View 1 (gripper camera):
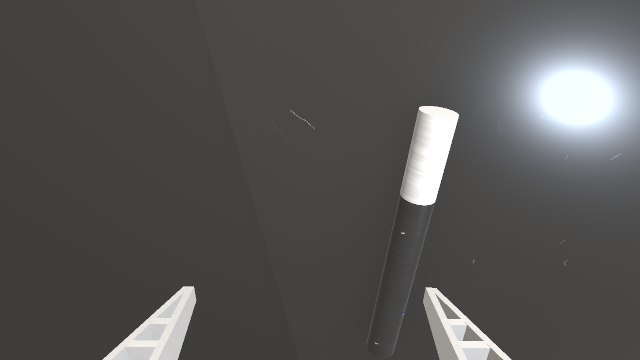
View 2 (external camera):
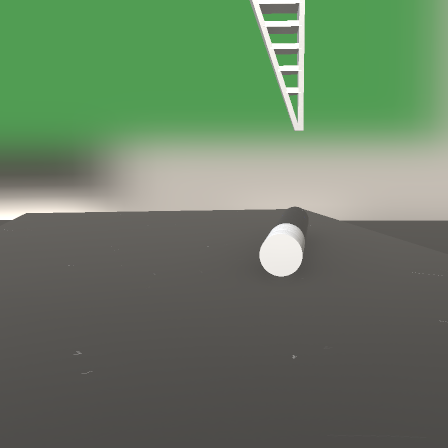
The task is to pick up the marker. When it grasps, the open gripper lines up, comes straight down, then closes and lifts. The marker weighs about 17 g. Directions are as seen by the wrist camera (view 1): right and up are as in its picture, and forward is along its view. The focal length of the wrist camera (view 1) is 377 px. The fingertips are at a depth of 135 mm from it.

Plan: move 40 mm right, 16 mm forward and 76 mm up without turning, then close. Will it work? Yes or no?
No
